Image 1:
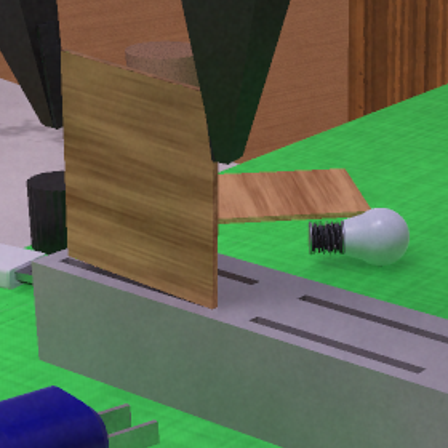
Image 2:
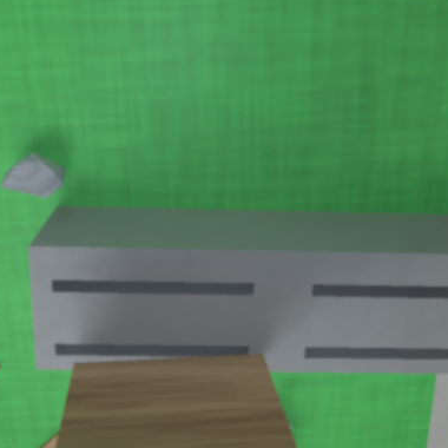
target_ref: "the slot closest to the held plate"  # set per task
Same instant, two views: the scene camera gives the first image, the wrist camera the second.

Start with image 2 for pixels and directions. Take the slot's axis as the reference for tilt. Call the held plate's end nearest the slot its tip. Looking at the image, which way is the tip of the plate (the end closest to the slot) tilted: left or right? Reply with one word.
left
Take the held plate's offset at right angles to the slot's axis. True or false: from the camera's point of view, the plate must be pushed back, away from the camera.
False
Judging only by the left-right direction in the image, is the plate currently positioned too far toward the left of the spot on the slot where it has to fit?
No
